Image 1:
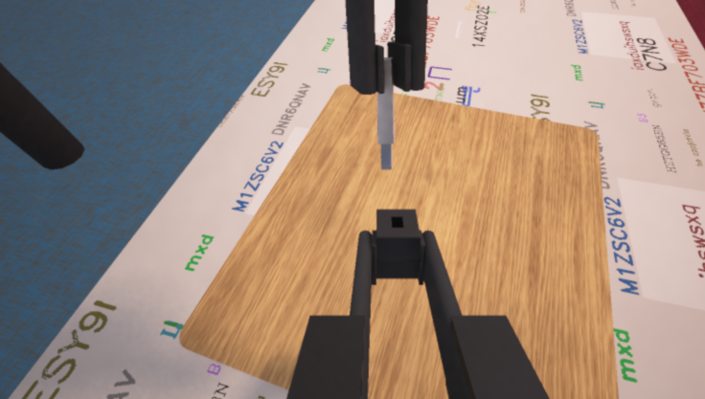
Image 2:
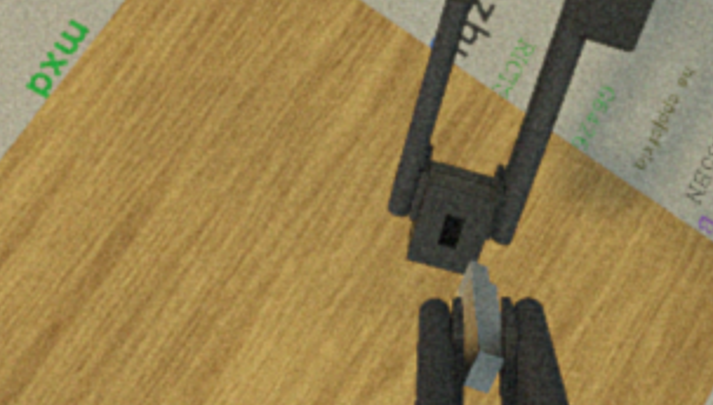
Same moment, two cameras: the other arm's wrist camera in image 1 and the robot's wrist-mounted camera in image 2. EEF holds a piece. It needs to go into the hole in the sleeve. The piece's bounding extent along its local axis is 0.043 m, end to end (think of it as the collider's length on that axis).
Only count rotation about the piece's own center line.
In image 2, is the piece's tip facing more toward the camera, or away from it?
Away
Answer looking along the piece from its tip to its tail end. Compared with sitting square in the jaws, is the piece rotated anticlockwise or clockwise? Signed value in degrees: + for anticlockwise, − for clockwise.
+22
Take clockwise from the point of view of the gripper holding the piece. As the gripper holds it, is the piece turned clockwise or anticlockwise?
Clockwise
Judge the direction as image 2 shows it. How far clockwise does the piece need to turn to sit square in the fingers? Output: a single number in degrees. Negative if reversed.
-22
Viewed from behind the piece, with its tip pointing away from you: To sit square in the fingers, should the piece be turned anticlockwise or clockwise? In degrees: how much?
22 deg anticlockwise
